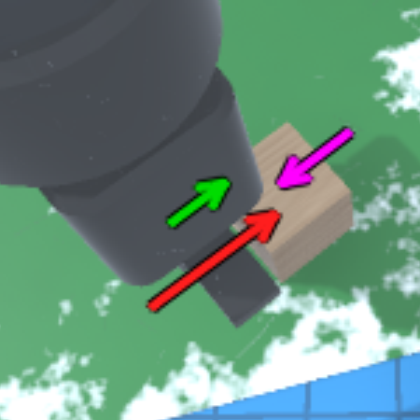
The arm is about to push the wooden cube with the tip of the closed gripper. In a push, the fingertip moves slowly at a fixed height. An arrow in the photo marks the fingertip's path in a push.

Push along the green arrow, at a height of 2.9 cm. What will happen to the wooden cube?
It slides, and turns clockwise by about 10° (seen from above).
